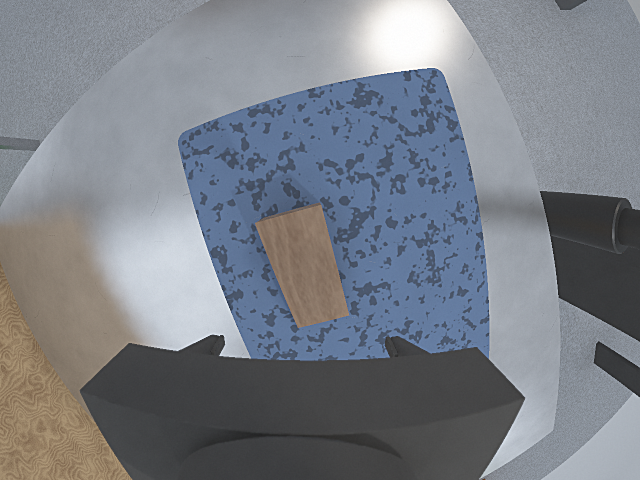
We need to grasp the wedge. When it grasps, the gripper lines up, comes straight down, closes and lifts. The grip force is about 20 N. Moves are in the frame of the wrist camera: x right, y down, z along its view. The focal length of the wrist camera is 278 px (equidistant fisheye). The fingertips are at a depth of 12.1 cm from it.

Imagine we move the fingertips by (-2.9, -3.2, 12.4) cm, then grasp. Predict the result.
A finger hits the wedge on the way in.
